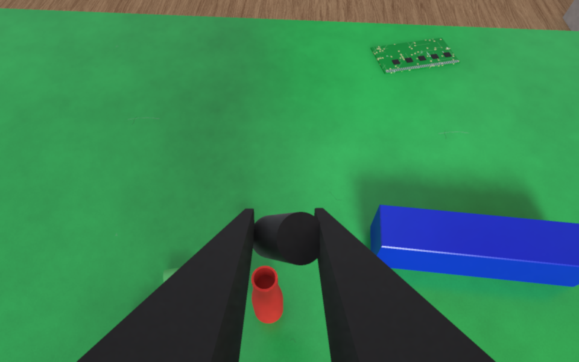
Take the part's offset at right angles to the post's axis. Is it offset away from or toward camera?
Away

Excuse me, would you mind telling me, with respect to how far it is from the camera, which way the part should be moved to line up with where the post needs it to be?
Nearer the camera

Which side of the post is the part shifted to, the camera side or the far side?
The far side, 1 mm.

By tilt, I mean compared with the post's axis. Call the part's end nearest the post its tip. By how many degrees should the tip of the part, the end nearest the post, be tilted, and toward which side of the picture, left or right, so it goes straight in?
17.8° to the right

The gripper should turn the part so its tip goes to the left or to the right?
So the tip goes to the right.

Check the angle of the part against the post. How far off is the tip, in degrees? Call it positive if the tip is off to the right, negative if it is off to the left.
-17.8°

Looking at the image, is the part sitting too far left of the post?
No

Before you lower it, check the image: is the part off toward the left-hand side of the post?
No

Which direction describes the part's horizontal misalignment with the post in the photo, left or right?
Right

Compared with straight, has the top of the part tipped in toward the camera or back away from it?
It has tipped 28.8 degrees in toward the camera.
